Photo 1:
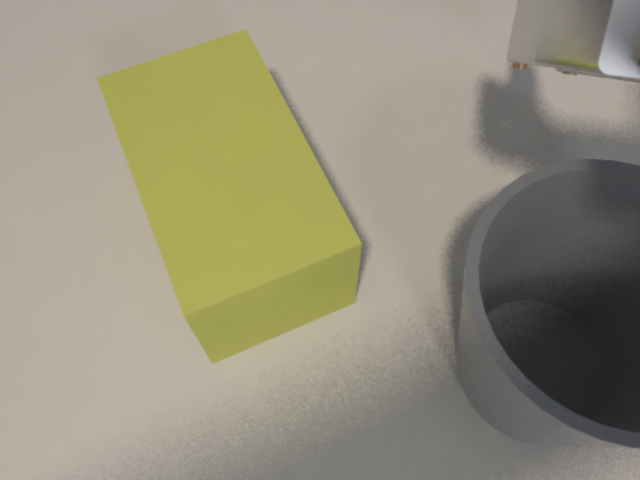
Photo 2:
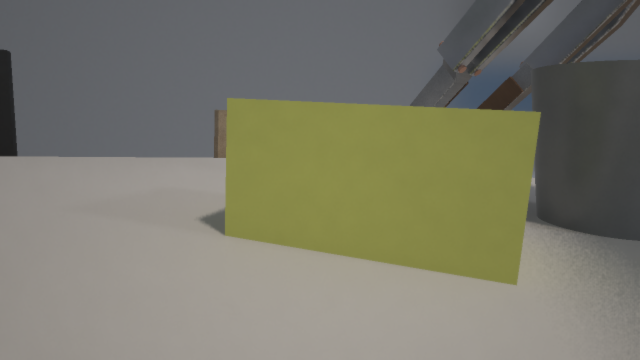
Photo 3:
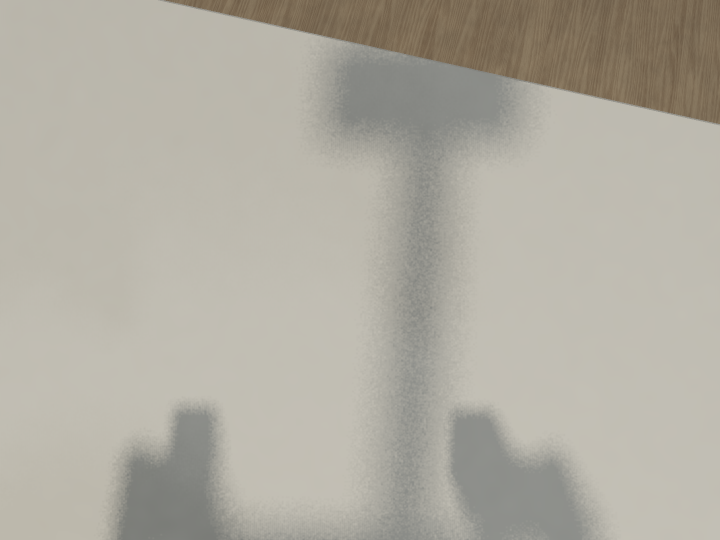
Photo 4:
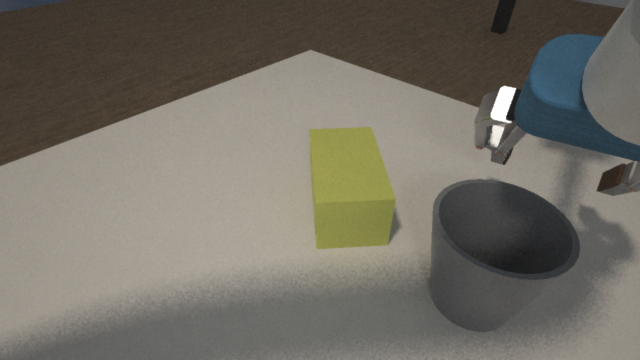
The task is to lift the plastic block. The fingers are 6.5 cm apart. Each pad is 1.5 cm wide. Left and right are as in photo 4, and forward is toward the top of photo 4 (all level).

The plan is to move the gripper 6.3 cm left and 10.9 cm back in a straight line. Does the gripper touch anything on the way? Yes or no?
Yes
